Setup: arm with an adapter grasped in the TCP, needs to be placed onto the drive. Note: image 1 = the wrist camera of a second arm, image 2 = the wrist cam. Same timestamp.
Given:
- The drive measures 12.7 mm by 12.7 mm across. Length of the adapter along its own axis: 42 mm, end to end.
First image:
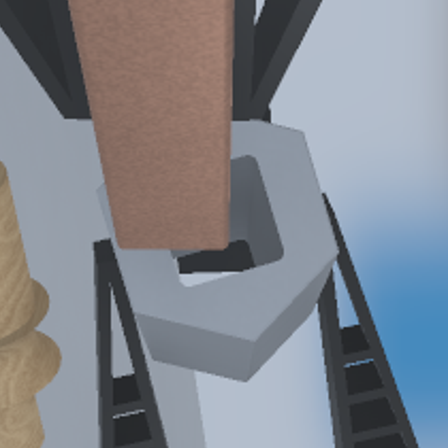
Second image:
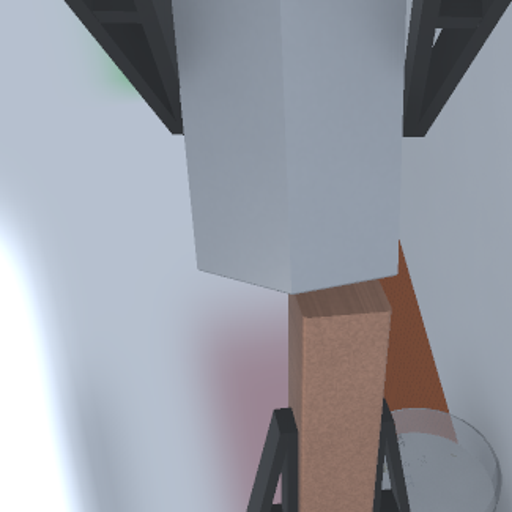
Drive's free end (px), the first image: (172, 197)
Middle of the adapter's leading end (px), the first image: (218, 220)
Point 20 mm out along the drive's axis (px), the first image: (178, 267)
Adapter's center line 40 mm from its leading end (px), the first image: (218, 288)
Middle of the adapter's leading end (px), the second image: (303, 253)
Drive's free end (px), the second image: (338, 289)
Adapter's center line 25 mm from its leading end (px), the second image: (296, 53)
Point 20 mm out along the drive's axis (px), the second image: (344, 154)
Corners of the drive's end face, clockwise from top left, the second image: (287, 269), (371, 263), (393, 311), (303, 318)
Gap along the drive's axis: 6.2 mm
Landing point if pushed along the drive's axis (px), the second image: (302, 292)
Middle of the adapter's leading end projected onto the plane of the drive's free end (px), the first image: (218, 197)
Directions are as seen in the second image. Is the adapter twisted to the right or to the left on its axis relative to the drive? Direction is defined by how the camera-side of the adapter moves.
Left
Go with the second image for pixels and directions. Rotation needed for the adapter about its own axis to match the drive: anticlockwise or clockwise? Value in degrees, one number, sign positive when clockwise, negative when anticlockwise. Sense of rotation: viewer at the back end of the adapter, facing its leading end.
-16
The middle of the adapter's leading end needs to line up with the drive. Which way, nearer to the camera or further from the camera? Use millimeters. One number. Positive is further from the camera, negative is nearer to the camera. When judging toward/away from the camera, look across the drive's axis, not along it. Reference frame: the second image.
1.1
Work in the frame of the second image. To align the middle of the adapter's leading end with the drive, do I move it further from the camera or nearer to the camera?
Further
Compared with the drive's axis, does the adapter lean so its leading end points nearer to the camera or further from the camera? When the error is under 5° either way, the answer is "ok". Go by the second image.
Nearer
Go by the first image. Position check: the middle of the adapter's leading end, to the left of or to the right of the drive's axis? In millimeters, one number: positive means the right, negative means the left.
5.2
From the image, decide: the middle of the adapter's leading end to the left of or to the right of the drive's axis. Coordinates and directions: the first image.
Right
